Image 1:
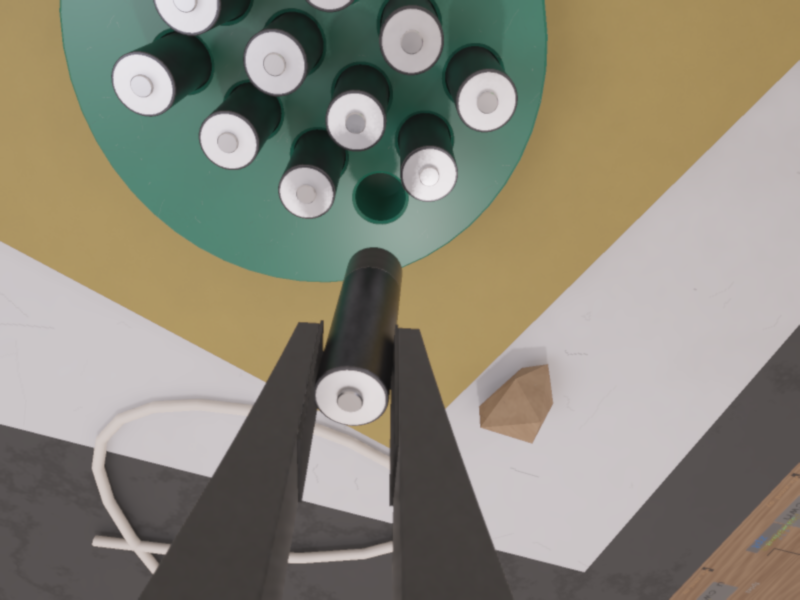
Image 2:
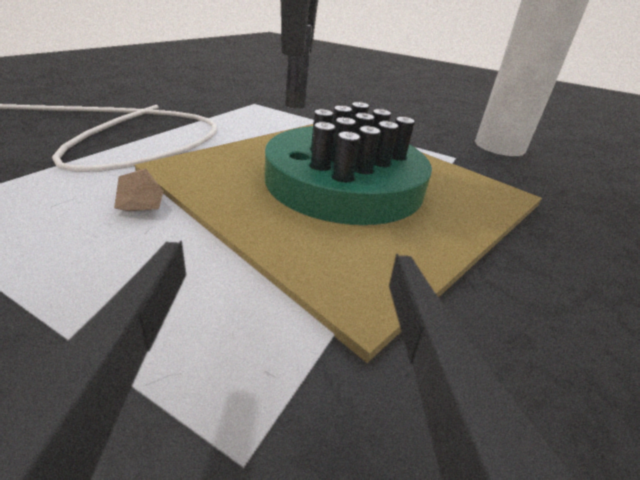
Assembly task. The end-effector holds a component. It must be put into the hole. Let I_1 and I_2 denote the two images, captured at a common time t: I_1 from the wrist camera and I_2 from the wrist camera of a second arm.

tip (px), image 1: (374, 271)
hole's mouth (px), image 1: (380, 198)
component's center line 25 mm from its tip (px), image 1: (364, 324)
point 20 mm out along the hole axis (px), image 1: (378, 225)
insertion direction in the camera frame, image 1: [0.00, -0.52, 0.86]
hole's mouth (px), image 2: (299, 155)
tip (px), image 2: (294, 106)
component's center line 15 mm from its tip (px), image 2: (296, 83)
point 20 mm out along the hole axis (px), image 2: (301, 129)
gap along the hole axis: 35.2 mm
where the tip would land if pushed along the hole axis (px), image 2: (292, 154)
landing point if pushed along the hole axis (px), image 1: (378, 216)
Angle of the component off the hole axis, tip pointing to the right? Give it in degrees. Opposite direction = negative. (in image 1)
3
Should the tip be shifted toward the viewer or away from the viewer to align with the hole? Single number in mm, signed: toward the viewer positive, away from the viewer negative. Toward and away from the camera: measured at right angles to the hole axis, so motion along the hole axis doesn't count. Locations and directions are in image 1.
6.0
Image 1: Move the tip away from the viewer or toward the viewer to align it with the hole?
toward
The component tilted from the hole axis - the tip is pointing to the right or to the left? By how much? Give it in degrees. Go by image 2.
1 degree left
